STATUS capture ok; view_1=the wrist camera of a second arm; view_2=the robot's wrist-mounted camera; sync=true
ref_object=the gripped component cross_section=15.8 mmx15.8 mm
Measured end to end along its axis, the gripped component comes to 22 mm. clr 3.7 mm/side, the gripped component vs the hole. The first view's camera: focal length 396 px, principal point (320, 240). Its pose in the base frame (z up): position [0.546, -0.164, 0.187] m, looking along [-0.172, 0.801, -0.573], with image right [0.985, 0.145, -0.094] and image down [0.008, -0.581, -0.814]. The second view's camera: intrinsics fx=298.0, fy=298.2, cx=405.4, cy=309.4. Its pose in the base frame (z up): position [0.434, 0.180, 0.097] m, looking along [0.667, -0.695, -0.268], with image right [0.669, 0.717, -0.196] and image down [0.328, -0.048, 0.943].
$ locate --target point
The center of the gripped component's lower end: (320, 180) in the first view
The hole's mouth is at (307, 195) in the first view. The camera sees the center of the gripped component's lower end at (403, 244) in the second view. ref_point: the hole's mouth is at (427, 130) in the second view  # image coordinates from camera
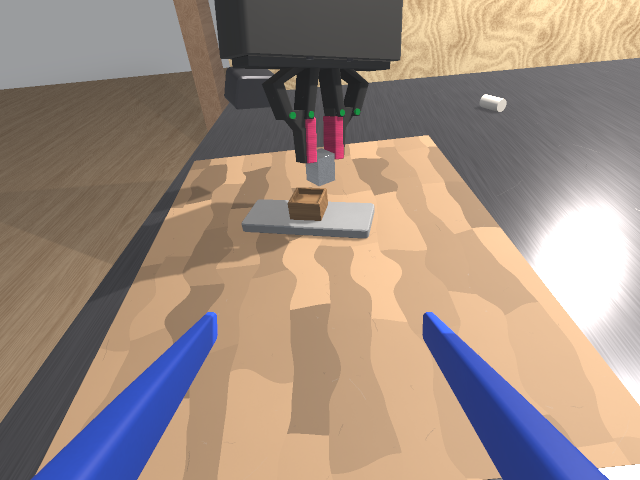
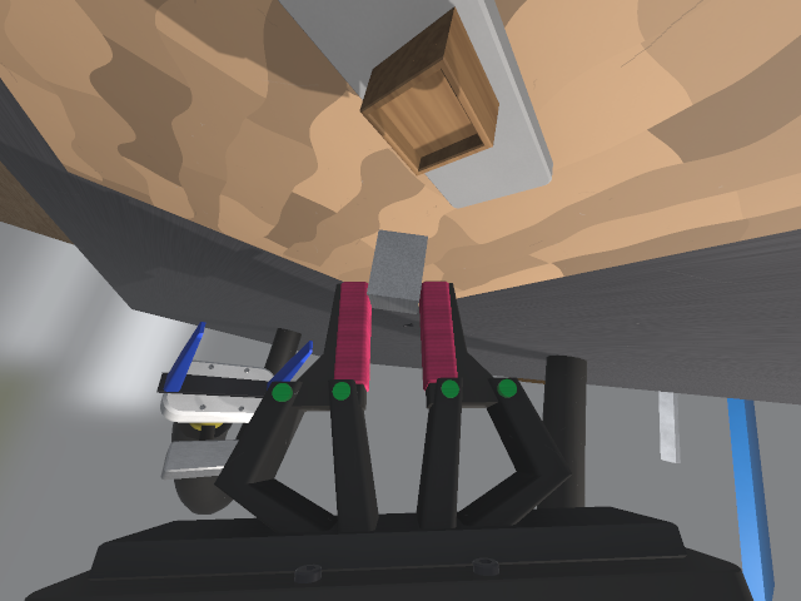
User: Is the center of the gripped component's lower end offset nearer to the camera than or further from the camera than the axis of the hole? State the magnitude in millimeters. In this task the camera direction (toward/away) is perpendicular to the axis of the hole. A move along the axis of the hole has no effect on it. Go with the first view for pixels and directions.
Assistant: Nearer, 21.6 mm
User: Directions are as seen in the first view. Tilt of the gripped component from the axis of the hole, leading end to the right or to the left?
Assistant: Left
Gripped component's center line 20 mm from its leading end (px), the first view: (319, 155)
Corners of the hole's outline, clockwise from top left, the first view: (298, 188), (323, 189), (317, 202), (290, 201)
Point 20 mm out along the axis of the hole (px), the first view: (304, 173)
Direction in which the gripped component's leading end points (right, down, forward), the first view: [0.05, 0.83, 0.55]
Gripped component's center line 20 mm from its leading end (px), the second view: (394, 300)
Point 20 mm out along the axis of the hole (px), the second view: (413, 189)
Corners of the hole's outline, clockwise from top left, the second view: (369, 115), (440, 70), (482, 145), (417, 170)
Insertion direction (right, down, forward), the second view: [0.20, -0.94, 0.27]
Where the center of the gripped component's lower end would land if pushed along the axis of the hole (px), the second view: (416, 187)
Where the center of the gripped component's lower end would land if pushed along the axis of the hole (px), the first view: (323, 206)
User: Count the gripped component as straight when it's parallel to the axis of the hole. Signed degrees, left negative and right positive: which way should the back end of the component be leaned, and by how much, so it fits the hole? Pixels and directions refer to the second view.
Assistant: -3°
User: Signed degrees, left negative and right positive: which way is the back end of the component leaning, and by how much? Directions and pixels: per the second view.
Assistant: +3°
